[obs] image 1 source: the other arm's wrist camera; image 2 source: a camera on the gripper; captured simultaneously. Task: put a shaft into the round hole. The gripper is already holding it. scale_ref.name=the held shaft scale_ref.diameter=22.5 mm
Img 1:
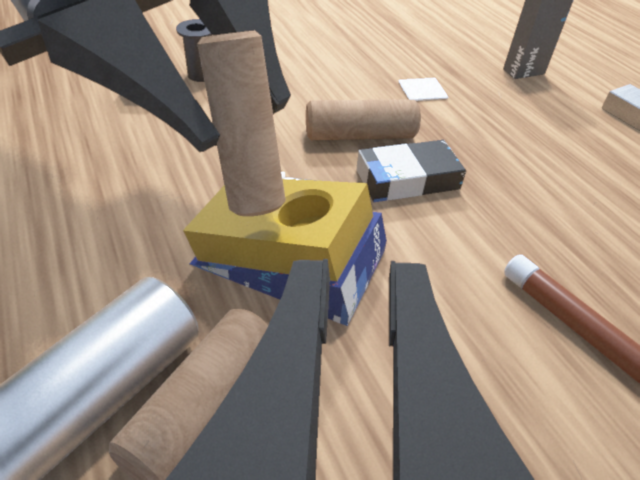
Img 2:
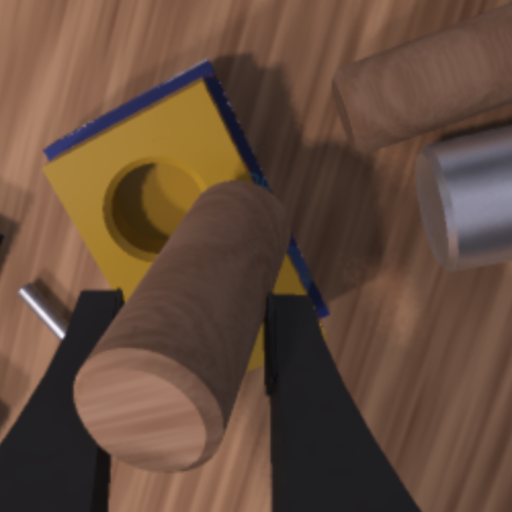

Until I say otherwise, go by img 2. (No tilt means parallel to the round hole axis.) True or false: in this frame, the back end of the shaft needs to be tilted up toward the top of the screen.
True
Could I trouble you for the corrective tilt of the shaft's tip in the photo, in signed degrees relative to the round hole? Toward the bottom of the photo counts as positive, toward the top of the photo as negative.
+10°
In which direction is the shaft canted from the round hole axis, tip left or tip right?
Right
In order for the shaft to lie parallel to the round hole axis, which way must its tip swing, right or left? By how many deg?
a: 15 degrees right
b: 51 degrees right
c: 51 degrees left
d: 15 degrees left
d
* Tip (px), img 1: (258, 208)
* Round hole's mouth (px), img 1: (302, 207)
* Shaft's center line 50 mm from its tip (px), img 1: (235, 77)
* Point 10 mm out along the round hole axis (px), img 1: (296, 187)
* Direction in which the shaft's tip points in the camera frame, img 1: [0.12, 0.92, 0.36]
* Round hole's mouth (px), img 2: (157, 211)
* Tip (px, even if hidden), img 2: (240, 224)
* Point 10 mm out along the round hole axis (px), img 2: (154, 222)
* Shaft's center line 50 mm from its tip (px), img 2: (172, 359)
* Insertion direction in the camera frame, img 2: [0.09, -0.34, 0.94]
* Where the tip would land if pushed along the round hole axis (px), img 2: (238, 211)
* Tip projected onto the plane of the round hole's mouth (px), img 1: (266, 230)
